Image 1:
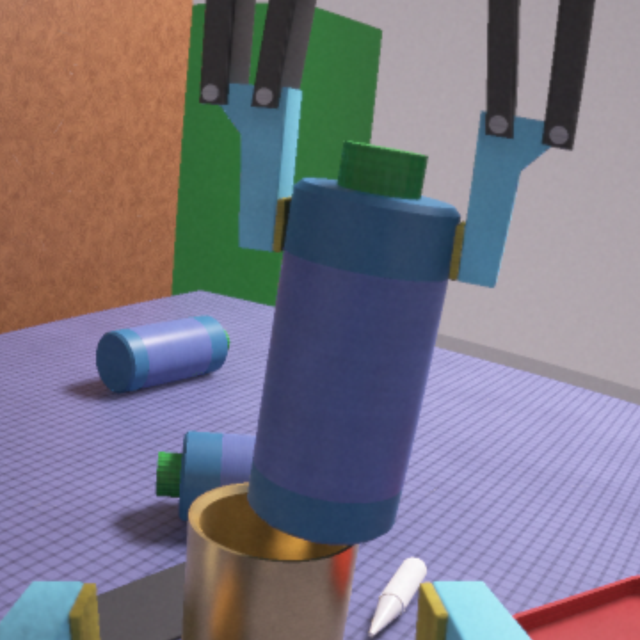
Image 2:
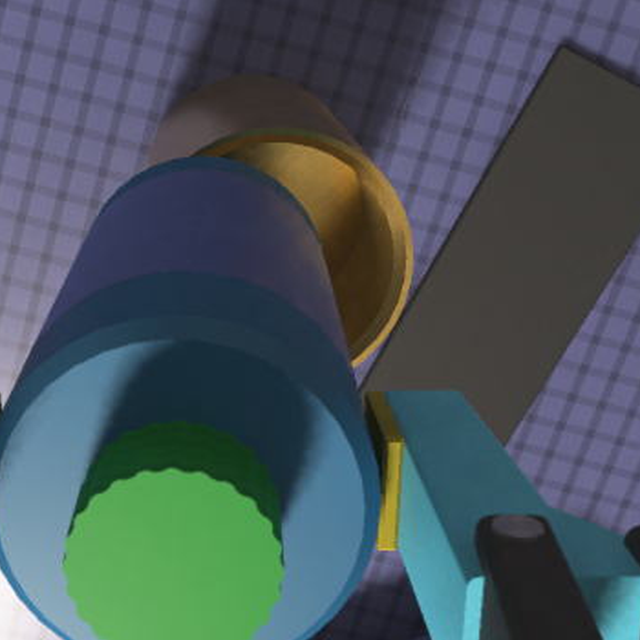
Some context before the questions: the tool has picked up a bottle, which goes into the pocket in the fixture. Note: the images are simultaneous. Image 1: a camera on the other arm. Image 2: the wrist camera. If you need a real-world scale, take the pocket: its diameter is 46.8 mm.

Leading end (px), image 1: [320, 510]
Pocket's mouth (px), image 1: [275, 518]
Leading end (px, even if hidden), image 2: [203, 272]

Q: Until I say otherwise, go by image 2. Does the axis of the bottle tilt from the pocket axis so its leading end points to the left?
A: No

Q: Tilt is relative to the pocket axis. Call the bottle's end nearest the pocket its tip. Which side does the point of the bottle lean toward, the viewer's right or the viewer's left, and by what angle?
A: The viewer's right, 3°
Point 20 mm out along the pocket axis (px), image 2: [283, 295]
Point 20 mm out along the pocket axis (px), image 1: [281, 459]
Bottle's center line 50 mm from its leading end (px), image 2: [193, 367]
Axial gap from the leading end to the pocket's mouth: 6.2 mm
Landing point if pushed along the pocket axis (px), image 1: [318, 529]
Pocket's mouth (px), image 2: [274, 265]
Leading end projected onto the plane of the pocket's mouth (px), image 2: [202, 263]
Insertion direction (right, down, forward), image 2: [0.00, -0.29, 0.96]

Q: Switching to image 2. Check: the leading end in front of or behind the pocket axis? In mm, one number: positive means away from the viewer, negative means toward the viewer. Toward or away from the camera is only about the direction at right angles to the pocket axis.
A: -3.0
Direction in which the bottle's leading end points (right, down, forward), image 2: [0.05, -0.30, 0.95]
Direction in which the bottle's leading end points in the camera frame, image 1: [-0.13, 0.88, 0.45]

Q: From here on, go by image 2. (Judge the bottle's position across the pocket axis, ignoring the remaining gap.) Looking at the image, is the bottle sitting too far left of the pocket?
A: Yes

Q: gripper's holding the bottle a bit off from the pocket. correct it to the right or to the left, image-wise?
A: to the right
